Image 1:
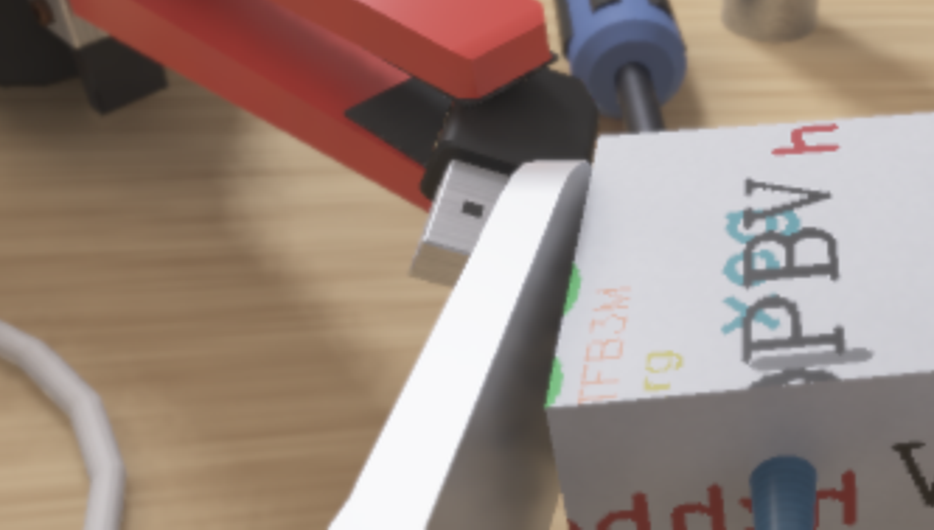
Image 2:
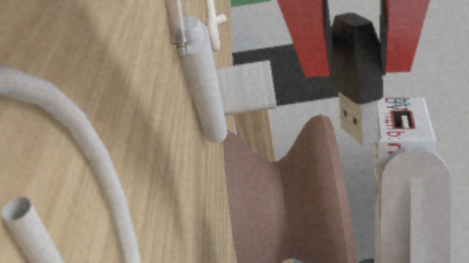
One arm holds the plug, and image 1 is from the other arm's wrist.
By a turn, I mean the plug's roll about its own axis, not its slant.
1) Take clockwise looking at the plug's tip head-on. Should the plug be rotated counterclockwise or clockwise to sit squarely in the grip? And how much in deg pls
counterclockwise, 28 degrees

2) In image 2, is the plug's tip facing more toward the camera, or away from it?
away

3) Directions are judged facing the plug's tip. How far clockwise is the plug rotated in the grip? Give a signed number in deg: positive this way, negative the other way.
28

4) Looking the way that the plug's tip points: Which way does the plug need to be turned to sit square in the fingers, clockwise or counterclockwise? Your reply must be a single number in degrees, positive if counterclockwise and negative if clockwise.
-28
